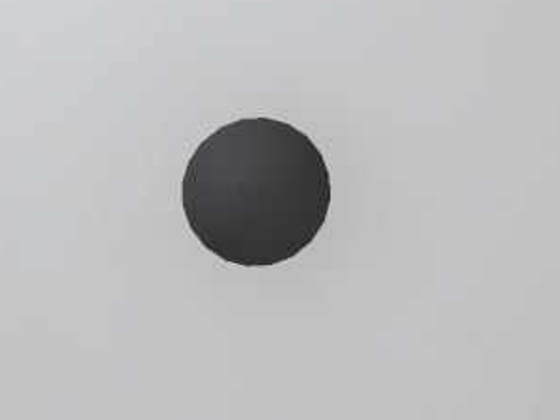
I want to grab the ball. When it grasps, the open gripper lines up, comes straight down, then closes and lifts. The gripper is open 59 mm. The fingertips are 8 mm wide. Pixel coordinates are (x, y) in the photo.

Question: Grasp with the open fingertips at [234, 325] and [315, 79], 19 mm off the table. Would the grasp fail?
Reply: No.
